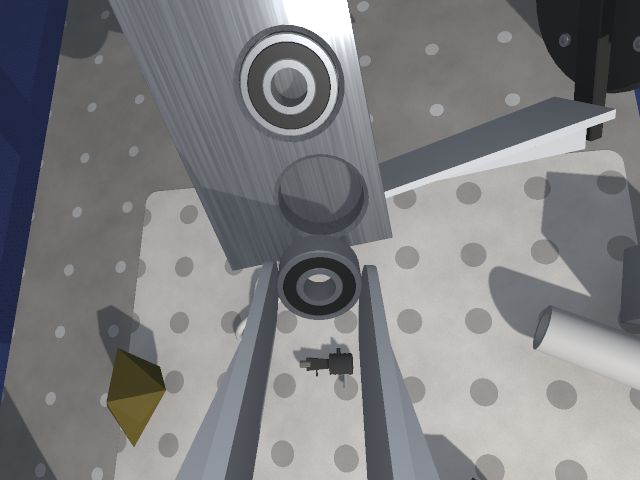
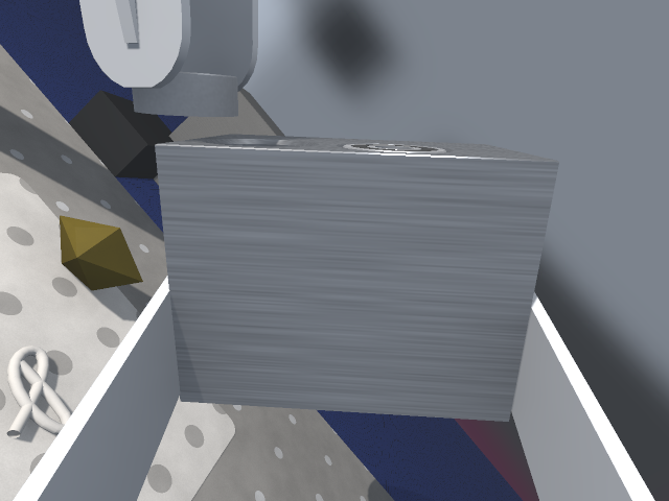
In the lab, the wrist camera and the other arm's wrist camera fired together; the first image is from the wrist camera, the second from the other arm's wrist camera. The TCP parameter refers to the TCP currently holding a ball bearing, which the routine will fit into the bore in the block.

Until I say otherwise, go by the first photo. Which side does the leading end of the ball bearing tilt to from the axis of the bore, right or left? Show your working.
Leading end at [319, 269]
10 mm back along its center line: [319, 291]
If it were straight, that would be at [318, 291]
The difference has a component of 1.2 px right
At about 3.79 px/mm, that's 1.2 / 3.79 = 0.3 mm
Its back end leans asin(0.3 / 10) = 2° that way, so its leading end points left
Answer: Left
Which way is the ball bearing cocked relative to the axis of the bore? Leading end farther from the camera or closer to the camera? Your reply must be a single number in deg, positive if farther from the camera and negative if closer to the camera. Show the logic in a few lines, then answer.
If it were straight, the ball bearing would be seen about 36° from end-on
It's seen about 34° from end-on
Its back end leans 36 - 34 = 2° closer to the camera, so its leading end points farther from the camera
Answer: 2
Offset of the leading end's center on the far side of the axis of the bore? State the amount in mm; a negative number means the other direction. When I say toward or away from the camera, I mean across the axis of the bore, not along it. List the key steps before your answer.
The first photo: leading end at [319, 269], bore at [320, 200]
The second photo: leading end at [188, 113], bore at [261, 142]
Let g be the gap along the axis, d the offset away from the first photo's camera, and s the offset to the right in the first photo
s ≈ 0.1 mm
In the first photo it looks 19.7 mm out along the axis: 0.44 g + 0.9 d = 19.7
In the second photo it looks 6.1 mm out along the axis: 1.0 g + 0.03 d - 0.06 s = 6.1
Solving: g = 5.5 mm, d = 19.2 mm
Answer: 19.2
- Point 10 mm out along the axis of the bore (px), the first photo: [320, 217]
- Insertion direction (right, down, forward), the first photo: [0.00, -0.54, 0.84]
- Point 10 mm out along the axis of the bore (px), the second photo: [260, 94]
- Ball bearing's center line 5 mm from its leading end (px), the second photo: [186, 90]
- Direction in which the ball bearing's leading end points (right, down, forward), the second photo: [-0.06, 0.93, 0.35]
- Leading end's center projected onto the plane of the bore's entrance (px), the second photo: [190, 137]
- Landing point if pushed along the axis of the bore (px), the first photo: [319, 258]
